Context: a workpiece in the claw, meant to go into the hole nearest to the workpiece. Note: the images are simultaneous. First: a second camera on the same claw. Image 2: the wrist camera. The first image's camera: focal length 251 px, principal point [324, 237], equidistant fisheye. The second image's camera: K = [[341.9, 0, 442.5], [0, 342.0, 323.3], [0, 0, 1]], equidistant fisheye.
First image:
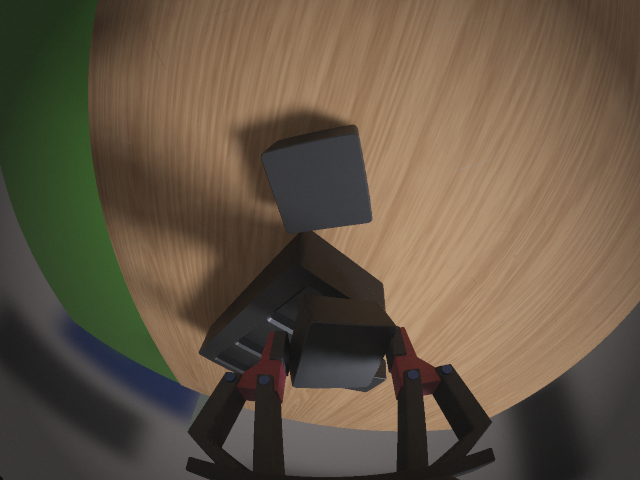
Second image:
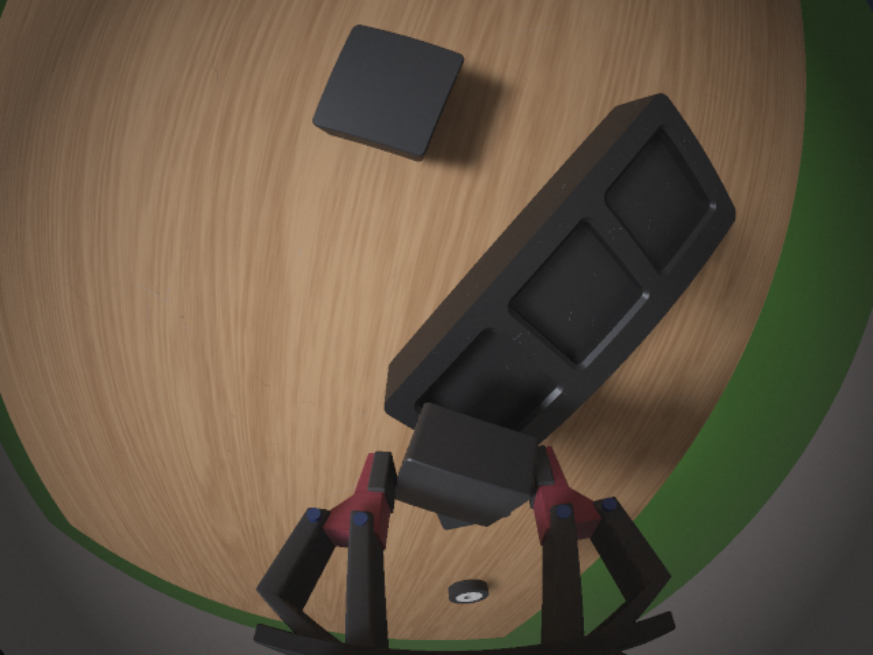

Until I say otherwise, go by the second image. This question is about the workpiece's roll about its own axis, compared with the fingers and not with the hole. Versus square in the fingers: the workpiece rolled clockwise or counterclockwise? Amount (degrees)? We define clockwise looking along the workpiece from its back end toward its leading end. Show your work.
Across its leading end, its midline runs from [415, 429] to [515, 461]
Square in the fingers, that would run from [415, 437] to [519, 454]
So it's rolled about 18° clockwise
Answer: 18° clockwise
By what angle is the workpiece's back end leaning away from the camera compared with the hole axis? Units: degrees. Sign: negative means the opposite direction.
13
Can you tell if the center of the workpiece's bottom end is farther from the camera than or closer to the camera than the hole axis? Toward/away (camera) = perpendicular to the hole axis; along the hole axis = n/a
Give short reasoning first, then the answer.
The second image: leading end at [466, 446], hole at [491, 398]
The first image: leading end at [332, 331], hole at [314, 322]
Let g be the gap along the axis, d the offset away from the second image's camera, and s the offset to the right in the second image
s ≈ -14.1 mm
In the second image it looks 14.3 mm out along the axis: 0.6 g + 0.8 d + 0.07 s = 14.3
In the first image it looks 3.4 mm out along the axis: 0.82 g - 0.53 d + 0.22 s = 3.4
Solving: g = 13.7 mm, d = 8.9 mm
Answer: Farther
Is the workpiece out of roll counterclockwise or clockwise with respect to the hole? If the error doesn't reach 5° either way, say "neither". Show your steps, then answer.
Across its leading end, its midline runs from [415, 429] to [515, 461]
Matched to the hole, that would run from [424, 420] to [502, 468]
So it's rolled about 24° counterclockwise
Answer: Counterclockwise
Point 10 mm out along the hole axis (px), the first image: [312, 336]
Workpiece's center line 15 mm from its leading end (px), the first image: [340, 350]
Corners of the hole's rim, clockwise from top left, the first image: [268, 319], [308, 288], [365, 323], [320, 347]
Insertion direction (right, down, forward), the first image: [0.10, -0.57, 0.82]
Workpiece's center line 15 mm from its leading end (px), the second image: [458, 482]
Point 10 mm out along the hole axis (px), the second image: [497, 413]
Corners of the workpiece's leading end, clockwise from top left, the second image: [427, 401], [538, 437], [496, 479], [407, 451]
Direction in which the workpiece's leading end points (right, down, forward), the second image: [0.24, -0.62, 0.74]
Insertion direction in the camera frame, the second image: [-0.08, -0.38, 0.92]
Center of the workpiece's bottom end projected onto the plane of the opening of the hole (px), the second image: [462, 424]
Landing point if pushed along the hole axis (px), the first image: [334, 311]
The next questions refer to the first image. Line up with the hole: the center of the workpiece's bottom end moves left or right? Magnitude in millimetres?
10.3 mm left
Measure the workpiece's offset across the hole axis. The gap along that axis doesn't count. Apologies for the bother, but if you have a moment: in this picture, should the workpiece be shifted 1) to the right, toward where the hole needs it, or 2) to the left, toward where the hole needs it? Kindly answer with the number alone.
2
